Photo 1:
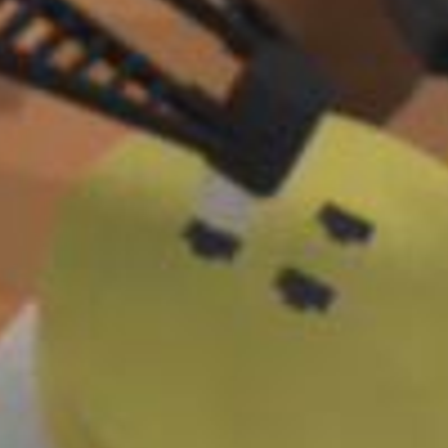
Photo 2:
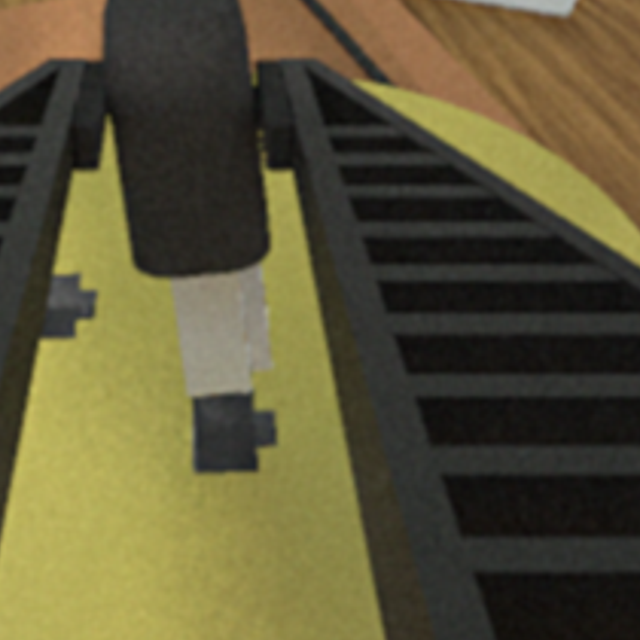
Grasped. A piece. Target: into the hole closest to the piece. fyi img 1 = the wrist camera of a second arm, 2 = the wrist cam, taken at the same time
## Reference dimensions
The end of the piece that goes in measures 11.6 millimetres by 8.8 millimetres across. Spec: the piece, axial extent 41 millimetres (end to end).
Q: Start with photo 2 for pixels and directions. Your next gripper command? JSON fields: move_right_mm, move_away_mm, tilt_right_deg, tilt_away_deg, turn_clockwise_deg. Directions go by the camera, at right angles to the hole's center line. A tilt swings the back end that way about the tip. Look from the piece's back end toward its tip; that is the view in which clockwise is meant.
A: {"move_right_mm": 0.1, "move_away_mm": -0.1, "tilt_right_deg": 4, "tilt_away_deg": -11, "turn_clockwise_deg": 0}
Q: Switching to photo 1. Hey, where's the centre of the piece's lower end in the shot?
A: (218, 208)
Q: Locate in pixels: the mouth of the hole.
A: (212, 238)
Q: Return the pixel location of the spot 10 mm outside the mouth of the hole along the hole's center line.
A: (218, 207)
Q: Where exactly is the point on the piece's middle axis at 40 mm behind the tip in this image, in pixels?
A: (289, 78)
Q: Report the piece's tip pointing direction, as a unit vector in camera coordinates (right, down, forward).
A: [-0.27, 0.75, 0.61]
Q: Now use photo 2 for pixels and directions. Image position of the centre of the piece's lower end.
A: (220, 363)
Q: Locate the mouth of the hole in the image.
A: (224, 429)
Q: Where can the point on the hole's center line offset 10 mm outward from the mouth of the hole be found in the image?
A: (220, 361)
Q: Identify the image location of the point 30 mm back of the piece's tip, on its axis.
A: (183, 101)
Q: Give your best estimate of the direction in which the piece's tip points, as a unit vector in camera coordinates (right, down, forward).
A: [0.13, 0.95, 0.30]
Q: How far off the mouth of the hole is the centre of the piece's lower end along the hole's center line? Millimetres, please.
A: 9.6 mm
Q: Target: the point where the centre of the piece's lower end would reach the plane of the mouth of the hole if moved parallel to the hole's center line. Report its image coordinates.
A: (223, 429)
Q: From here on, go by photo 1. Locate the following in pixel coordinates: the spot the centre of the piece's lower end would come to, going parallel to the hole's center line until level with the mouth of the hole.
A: (212, 238)
